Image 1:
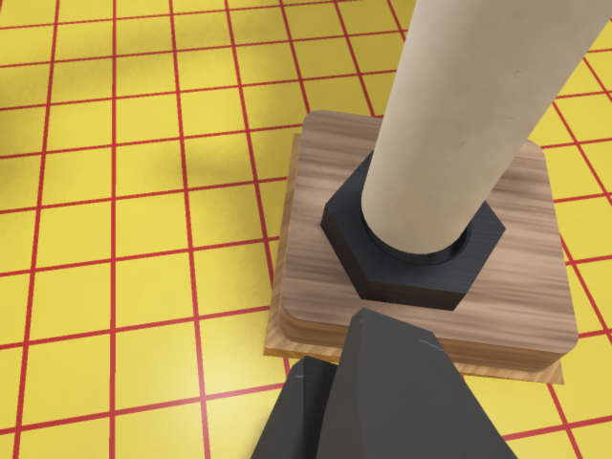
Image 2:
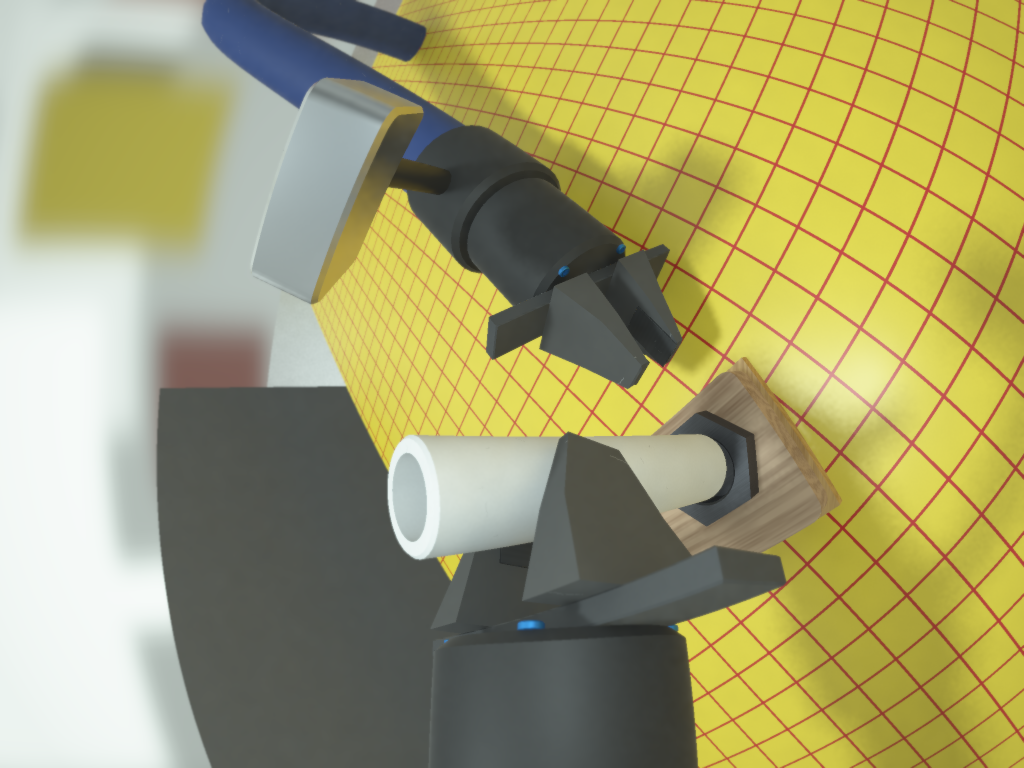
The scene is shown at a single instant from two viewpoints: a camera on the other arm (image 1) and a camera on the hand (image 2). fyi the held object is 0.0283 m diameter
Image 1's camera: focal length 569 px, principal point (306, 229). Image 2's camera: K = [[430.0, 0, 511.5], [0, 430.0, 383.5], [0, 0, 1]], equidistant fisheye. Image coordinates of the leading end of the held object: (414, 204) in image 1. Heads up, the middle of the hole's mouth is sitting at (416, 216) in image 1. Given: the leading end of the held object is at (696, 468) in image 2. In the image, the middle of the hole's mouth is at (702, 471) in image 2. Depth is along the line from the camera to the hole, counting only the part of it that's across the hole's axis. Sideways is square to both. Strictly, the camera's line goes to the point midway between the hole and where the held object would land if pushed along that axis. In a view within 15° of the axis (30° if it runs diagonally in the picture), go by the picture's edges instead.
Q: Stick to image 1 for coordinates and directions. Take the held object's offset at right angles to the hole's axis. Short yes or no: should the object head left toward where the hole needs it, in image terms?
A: No
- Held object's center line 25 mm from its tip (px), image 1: (439, 151)
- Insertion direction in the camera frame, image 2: [0.78, -0.05, 0.63]
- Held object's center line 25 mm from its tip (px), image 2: (664, 472)
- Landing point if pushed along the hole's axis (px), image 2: (704, 464)

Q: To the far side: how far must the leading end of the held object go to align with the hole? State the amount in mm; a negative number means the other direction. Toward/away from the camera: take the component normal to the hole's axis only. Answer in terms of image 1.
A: 2.7
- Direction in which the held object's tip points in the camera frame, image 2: [0.80, 0.08, 0.59]

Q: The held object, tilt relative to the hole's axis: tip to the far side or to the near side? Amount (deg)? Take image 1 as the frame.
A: 8° to the far side

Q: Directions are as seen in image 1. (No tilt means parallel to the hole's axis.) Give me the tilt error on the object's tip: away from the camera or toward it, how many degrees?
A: Away from the camera, 8°
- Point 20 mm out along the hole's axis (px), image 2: (680, 481)
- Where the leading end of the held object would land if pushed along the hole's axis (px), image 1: (407, 220)
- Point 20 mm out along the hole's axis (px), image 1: (438, 171)
